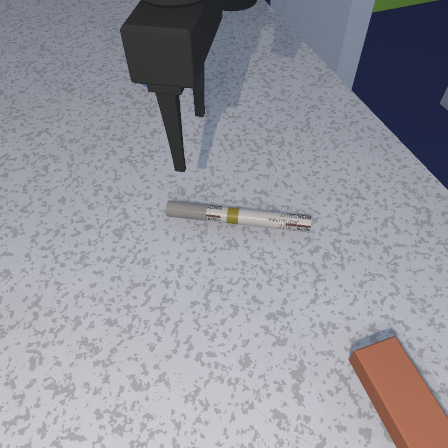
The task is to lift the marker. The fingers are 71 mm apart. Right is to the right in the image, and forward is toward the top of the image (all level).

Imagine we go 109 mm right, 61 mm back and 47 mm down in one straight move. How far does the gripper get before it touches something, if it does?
All the way
